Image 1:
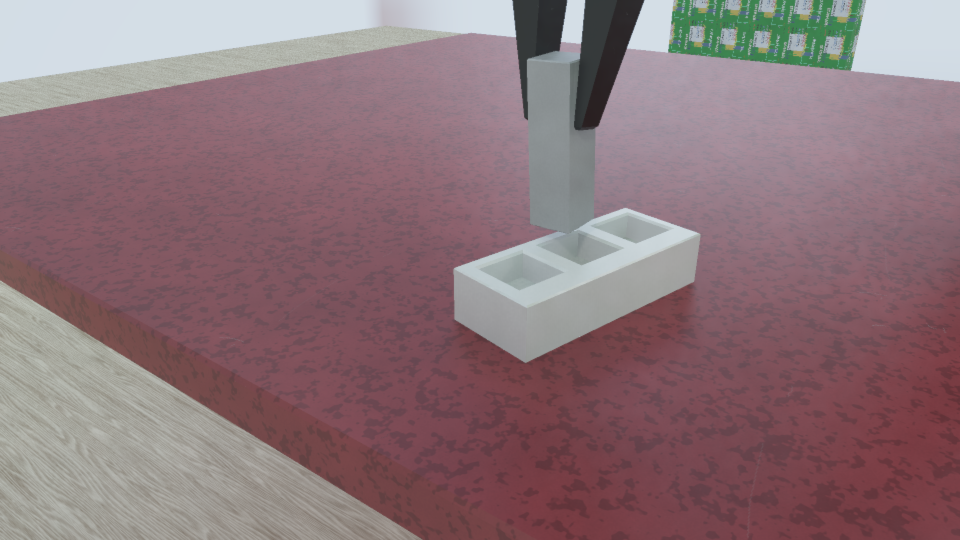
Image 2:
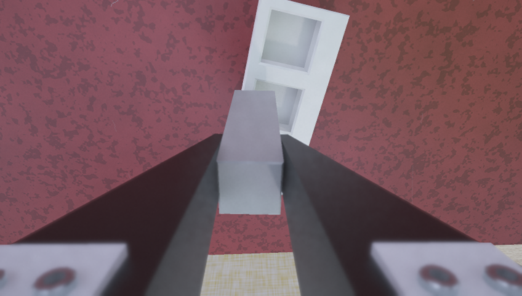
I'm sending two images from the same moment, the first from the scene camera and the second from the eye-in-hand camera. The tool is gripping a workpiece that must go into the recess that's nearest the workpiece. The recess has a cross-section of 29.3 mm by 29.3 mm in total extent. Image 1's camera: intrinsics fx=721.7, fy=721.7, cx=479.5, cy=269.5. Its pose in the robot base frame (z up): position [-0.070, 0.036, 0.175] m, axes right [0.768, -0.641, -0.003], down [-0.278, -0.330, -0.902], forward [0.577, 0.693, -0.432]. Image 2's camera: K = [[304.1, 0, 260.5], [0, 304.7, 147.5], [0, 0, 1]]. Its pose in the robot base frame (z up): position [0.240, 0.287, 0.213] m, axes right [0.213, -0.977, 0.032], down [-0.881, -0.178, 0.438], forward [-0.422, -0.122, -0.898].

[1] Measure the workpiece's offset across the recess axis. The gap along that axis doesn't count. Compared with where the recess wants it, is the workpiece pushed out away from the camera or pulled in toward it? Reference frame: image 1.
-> Pushed out
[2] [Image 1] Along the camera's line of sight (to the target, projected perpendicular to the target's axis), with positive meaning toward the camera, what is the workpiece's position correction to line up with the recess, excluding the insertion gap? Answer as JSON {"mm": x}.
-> {"mm": 8.6}
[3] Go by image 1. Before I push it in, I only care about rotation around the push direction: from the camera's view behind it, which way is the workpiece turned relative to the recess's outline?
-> Counterclockwise
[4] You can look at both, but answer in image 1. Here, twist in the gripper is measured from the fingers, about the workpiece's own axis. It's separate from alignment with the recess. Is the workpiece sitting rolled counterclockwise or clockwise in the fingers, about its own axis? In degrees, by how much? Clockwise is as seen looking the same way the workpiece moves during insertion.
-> 0.0°
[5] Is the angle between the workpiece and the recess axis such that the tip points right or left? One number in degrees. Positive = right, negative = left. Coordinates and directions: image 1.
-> 2.6
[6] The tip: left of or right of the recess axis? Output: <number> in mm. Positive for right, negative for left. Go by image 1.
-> -9.7
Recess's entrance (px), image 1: (580, 246)
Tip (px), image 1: (562, 222)
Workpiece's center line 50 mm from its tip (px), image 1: (562, 126)
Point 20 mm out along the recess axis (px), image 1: (582, 209)
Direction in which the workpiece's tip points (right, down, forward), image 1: [0.05, 0.90, 0.44]
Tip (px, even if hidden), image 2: (254, 108)
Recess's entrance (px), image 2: (274, 108)
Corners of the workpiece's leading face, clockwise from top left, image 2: (235, 90), (273, 91), (272, 126), (236, 125)
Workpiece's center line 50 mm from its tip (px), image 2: (252, 147)
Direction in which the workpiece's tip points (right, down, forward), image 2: [0.00, -0.47, 0.88]
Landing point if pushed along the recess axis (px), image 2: (254, 104)
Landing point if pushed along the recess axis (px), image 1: (561, 238)
